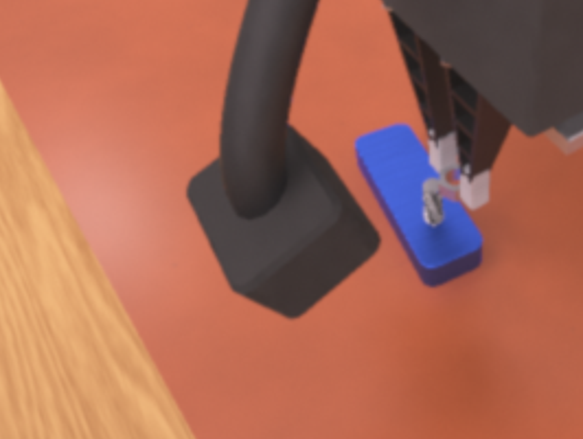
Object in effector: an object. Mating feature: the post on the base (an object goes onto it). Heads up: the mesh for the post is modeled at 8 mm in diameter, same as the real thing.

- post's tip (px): x=432, y=185
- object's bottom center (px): x=456, y=188
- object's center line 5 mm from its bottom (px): x=456, y=179
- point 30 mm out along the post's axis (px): x=429, y=130
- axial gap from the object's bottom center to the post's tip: 0.4 mm
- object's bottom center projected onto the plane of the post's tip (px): x=456, y=189
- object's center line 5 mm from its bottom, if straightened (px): x=456, y=179
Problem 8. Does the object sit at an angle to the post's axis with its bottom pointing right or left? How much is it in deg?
3° right
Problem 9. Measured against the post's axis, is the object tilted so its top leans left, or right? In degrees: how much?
3° left
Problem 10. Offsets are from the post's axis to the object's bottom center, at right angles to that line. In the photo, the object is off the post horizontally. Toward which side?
The right side
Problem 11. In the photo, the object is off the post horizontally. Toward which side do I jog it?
The left side
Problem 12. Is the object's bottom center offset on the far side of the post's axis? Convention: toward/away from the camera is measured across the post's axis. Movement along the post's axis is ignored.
no
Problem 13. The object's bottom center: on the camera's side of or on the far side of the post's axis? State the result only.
camera's side
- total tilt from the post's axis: 3°
